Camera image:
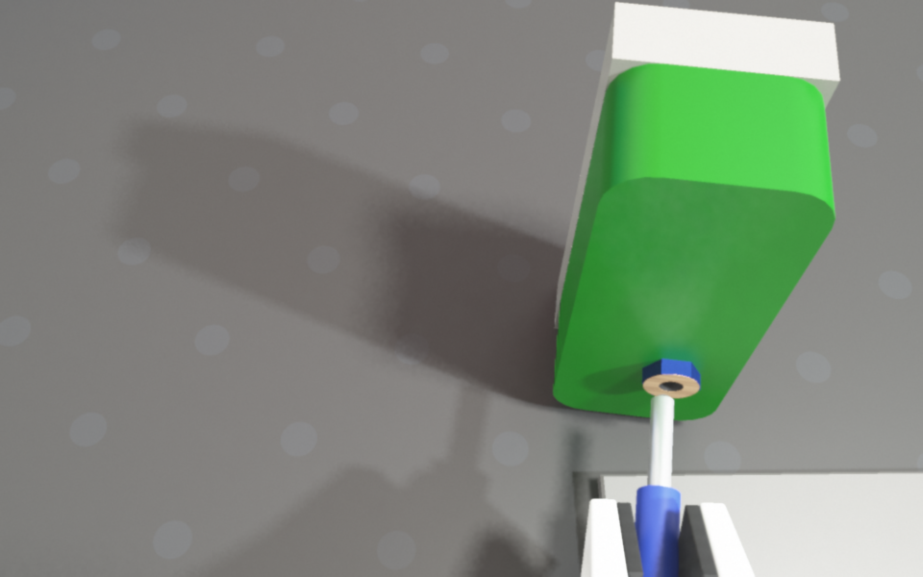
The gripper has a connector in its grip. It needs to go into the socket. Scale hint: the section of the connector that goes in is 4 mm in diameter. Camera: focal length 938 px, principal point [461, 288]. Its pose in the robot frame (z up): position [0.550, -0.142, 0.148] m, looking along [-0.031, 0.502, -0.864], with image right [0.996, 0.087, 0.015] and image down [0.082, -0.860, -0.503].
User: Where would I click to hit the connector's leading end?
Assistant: [662, 397]

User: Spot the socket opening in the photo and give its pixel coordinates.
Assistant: [671, 386]

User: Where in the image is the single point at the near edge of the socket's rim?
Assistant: [671, 381]

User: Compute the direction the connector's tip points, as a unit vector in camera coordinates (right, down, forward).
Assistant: [0.15, -0.84, 0.52]

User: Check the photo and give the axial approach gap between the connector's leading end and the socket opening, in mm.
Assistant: 2.8

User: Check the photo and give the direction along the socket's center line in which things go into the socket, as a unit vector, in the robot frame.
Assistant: [0.03, 1.00, 0.00]

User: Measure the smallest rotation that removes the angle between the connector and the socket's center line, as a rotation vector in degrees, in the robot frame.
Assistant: [1, 0, 2]

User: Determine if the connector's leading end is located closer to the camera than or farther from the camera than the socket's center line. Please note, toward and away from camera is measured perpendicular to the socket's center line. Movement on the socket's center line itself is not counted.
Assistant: closer

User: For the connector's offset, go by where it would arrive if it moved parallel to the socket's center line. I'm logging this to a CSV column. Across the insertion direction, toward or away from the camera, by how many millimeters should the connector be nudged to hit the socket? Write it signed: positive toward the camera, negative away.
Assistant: -1.2

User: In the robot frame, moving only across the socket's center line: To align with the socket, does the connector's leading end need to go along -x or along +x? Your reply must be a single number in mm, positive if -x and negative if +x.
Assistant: -1.7

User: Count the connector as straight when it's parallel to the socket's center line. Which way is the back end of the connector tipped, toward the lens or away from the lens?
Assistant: Toward the lens

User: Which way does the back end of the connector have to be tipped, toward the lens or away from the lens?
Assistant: Away from the lens

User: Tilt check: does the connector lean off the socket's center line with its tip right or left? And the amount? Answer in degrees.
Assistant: 1 degree right

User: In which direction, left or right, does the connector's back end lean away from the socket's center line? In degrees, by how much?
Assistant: 1 degree left

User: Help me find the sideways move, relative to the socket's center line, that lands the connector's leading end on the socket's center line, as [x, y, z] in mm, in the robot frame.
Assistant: [1.7, -0.1, -0.8]
